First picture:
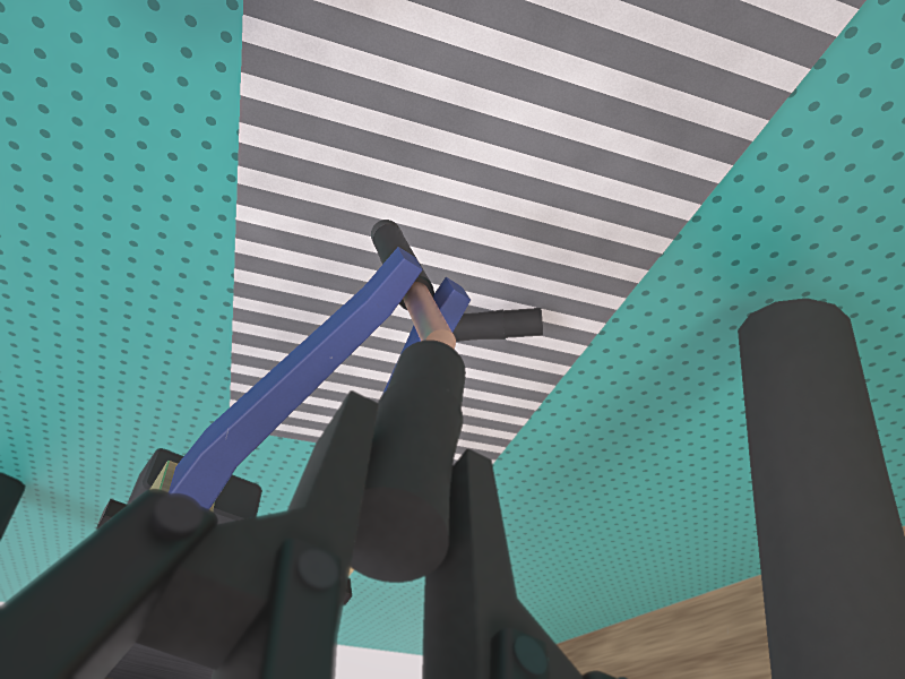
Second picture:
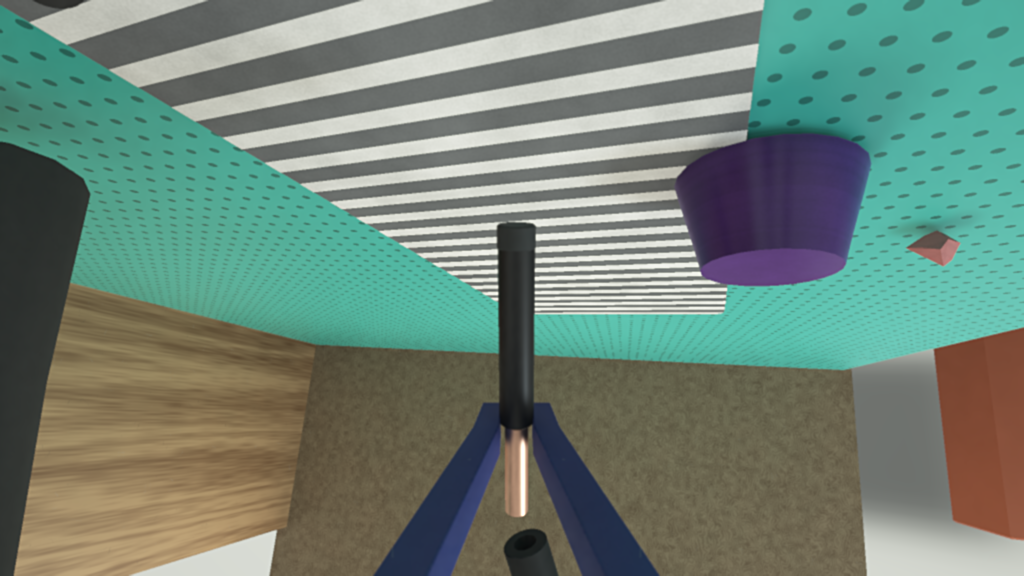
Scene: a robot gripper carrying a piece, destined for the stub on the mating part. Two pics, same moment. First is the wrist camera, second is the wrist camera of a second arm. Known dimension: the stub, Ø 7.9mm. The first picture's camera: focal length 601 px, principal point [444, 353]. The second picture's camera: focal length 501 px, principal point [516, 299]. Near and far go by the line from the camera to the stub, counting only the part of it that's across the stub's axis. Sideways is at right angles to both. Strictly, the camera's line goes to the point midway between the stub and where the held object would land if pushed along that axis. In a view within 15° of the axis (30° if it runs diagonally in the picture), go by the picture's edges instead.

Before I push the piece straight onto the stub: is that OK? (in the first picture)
No. Swing the piece's rear end 15.2° right and 9.7° to the far side, pivoting on its leading end. Shift the piece 4.7 mm right. Then guide it straight on.

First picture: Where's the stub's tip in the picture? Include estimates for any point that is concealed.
[440, 344]

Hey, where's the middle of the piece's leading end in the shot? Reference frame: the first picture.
[431, 371]

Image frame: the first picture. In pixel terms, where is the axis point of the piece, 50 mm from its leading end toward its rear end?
[395, 512]

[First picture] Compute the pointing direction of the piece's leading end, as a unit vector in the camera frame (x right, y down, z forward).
[0.09, -0.40, 0.91]

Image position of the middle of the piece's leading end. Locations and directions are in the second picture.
[524, 542]

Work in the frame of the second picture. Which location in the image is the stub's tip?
[516, 509]

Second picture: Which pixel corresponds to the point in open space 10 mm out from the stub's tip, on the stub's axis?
[516, 532]

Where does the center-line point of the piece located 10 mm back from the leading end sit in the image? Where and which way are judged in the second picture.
[532, 567]

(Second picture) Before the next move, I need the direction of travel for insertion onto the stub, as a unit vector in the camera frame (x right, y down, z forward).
[0.00, -0.96, -0.27]

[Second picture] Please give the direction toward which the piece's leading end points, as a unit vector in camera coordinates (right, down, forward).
[-0.28, -0.95, -0.13]

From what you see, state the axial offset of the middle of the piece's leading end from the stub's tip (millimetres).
10.9 mm

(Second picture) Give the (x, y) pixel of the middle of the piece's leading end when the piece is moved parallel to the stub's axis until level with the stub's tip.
[525, 516]

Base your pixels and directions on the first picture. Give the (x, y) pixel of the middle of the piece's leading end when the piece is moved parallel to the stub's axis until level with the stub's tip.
[422, 350]
